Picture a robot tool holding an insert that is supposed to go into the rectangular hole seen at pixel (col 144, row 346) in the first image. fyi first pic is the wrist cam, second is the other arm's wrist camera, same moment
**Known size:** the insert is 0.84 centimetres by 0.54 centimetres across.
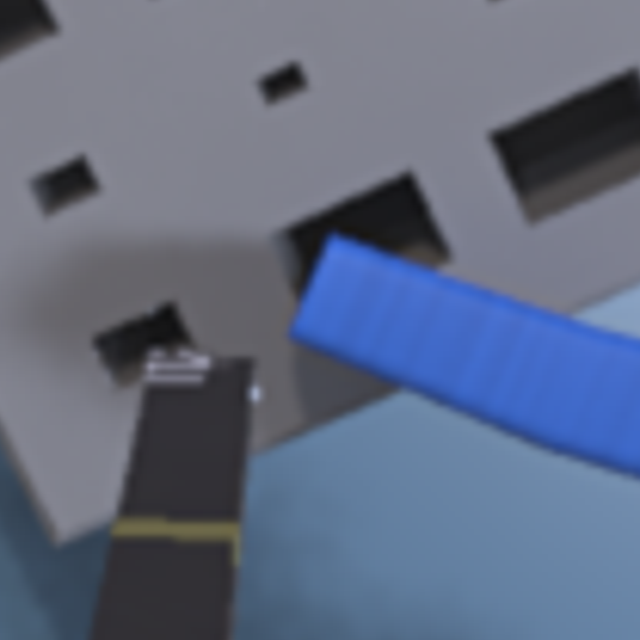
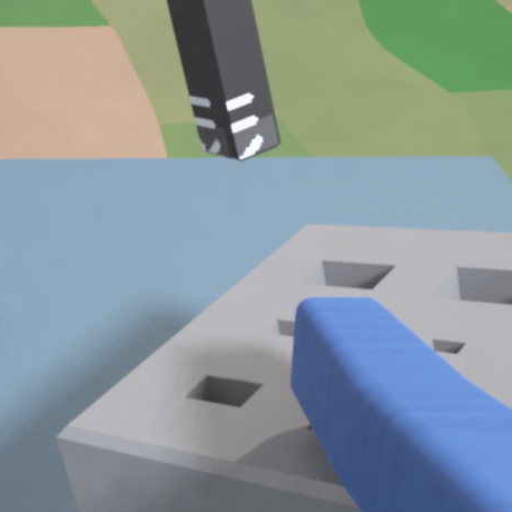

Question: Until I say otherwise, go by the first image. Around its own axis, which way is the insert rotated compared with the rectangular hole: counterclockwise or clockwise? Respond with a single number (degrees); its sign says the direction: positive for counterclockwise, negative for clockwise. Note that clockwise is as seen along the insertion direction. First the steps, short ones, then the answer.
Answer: Across its tip, its midline runs from (156, 383) to (248, 386)
Matched to the rectangular hole, that would run from (161, 403) to (244, 366)
So it's rolled about 27° clockwise
=> -27
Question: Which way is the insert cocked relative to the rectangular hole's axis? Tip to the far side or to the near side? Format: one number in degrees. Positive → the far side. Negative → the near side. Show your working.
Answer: If it were straight, the insert would be seen about 17° from end-on
It's seen about 18° from end-on
Its rear end leans 18 - 17 = 1° to the far side, so its tip points to the near side
=> -1
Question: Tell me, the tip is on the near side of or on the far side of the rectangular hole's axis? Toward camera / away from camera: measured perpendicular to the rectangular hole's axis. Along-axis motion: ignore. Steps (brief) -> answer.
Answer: The first image: tip at (202, 385), rectangular hole at (144, 346)
The second image: tip at (241, 150), rectangular hole at (222, 390)
Let g be the gap along the axis, d the offset away from the first image's camera, and s the offset to the right in the first image
s ≈ 5.3 mm
In the first image it looks 2.6 mm out along the axis: 0.28 g + 0.96 d - 0.04 s = 2.6
In the second image it looks 26.1 mm out along the axis: 0.87 g - 0.18 d - 0.46 s = 26.1
Solving: g = 31.5 mm, d = -6.3 mm
=> near side
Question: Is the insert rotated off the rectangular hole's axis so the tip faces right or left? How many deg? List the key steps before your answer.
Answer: Tip at (202, 385)
50 mm back along its center line: (166, 625)
If it were straight, that would be at (193, 615)
The difference has a component of 26.1 px left
At about 15.73 px/mm, that's 26.1 / 15.73 = 1.7 mm
Its rear end leans asin(1.7 / 50) = 2° that way, so its tip points right
=> right, 2 deg
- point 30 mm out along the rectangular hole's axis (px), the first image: (132, 447)
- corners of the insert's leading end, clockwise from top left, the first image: (156, 356), (249, 360), (248, 413), (156, 409)
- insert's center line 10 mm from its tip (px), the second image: (222, 63)
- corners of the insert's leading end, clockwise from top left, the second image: (207, 152), (241, 139), (276, 147), (241, 161)
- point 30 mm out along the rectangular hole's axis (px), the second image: (174, 170)
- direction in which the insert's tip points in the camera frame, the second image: [0.27, 0.88, 0.39]
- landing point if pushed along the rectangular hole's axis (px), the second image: (286, 387)
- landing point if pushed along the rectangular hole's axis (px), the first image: (206, 286)
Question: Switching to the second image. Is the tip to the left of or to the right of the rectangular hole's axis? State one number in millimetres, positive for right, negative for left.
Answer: 7.9
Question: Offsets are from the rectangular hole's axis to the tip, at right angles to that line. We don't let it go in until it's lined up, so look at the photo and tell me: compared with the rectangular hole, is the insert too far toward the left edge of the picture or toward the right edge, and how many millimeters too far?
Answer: Toward the right edge, 7.9 mm
